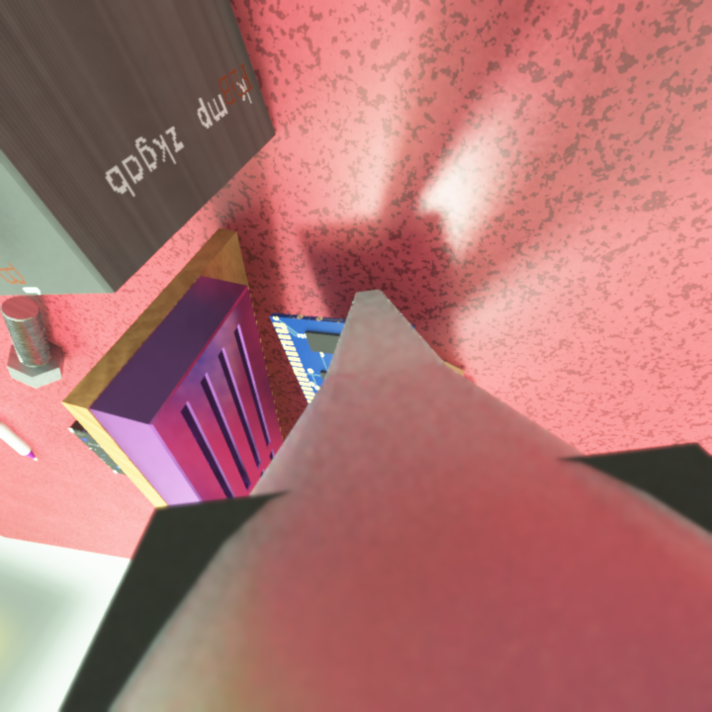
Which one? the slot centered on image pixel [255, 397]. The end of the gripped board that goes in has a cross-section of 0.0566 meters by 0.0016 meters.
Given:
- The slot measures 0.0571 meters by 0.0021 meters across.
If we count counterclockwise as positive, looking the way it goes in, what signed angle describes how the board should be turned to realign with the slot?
2°
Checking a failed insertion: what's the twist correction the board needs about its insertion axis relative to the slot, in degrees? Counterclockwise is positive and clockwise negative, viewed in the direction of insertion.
2°
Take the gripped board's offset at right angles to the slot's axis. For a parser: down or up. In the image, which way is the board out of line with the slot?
up
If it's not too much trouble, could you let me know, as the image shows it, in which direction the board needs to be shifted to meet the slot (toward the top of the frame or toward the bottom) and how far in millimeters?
Toward the bottom of the frame, 5.7 mm
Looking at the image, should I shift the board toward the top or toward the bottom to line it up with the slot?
Shift it toward the bottom of the image.
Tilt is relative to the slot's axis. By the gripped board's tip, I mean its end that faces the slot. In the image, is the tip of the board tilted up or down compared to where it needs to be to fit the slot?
down
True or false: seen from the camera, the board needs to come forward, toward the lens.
True
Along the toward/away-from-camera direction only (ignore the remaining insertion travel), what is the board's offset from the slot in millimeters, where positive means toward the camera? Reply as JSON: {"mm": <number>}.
{"mm": -3.4}
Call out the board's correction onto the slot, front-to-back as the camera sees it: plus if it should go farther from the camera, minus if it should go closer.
-3.4 mm
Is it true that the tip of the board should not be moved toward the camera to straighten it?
No
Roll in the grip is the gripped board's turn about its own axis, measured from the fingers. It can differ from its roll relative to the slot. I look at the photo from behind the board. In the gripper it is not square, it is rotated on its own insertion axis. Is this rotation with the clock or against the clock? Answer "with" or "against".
against
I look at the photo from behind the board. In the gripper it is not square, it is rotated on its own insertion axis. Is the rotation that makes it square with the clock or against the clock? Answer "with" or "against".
with
